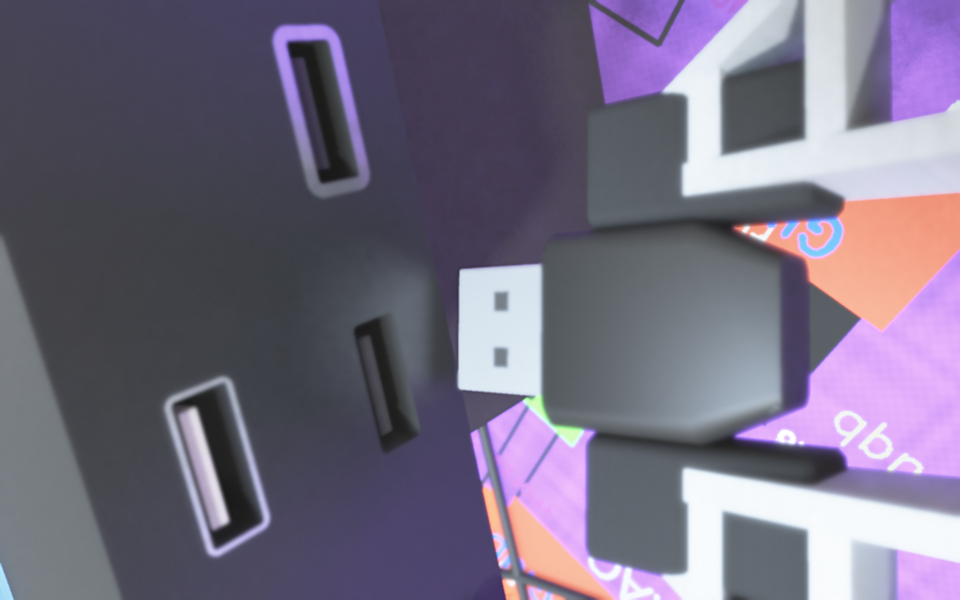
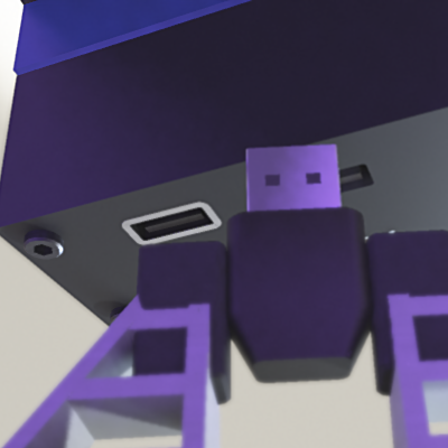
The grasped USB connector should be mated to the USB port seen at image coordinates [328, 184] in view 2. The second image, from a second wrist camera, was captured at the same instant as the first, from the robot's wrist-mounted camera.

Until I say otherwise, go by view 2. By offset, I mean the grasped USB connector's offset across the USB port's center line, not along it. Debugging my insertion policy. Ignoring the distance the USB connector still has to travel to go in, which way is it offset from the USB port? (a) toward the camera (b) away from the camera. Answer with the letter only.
a
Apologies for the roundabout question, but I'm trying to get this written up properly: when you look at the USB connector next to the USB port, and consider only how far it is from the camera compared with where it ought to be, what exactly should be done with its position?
Move it farther from the camera
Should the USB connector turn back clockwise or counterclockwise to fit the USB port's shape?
counterclockwise
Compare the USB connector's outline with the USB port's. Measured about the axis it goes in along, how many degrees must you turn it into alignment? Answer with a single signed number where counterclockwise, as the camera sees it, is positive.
+18.1 degrees
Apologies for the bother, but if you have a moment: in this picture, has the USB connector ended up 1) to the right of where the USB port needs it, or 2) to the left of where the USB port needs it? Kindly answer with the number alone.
2
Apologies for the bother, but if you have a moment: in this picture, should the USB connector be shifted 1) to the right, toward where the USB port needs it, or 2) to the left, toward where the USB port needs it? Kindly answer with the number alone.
1
